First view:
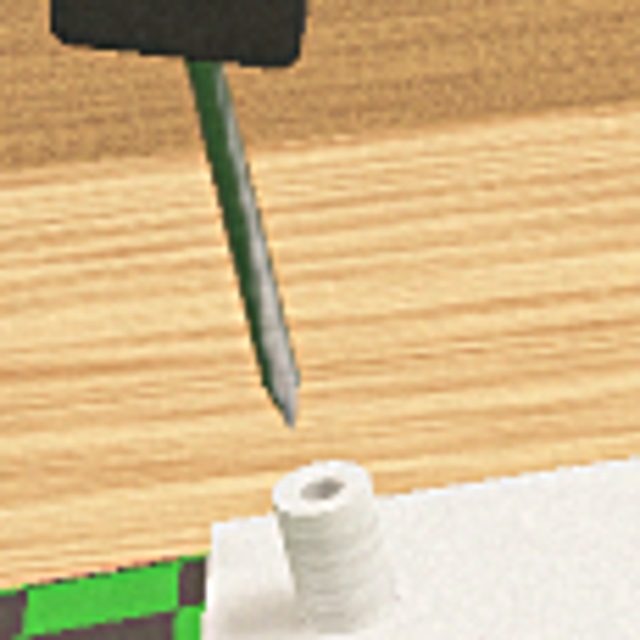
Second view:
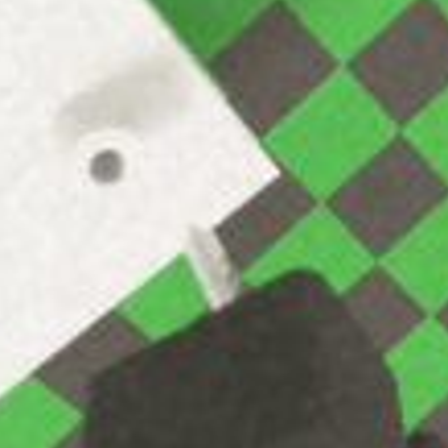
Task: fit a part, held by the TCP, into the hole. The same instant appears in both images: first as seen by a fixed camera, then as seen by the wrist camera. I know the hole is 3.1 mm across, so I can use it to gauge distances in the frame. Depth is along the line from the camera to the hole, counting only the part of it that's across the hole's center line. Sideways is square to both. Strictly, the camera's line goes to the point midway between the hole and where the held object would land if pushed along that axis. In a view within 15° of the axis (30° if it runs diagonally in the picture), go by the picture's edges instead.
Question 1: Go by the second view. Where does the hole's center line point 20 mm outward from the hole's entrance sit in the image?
(152, 271)

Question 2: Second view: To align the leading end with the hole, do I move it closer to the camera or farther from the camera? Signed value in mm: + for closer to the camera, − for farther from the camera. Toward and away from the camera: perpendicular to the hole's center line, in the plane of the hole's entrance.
7.6

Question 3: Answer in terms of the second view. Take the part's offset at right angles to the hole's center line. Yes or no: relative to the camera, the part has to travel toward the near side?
Yes

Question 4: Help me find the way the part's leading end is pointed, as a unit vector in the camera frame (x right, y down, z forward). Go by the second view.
[-0.17, -0.26, 0.95]

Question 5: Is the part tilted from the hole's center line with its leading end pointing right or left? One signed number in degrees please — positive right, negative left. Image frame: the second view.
0

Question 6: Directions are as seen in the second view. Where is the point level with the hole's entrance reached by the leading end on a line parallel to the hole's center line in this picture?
(190, 224)

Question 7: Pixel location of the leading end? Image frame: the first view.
(292, 429)

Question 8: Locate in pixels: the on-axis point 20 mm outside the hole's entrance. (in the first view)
(257, 234)

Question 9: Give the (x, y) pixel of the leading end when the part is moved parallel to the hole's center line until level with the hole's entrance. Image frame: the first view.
(293, 431)

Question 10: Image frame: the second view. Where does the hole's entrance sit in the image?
(108, 168)

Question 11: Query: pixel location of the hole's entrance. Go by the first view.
(320, 487)

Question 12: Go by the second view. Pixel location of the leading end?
(191, 224)

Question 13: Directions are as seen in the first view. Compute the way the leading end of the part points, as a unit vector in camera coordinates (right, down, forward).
[0.08, 0.84, 0.54]

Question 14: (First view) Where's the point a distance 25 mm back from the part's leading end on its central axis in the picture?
(216, 113)
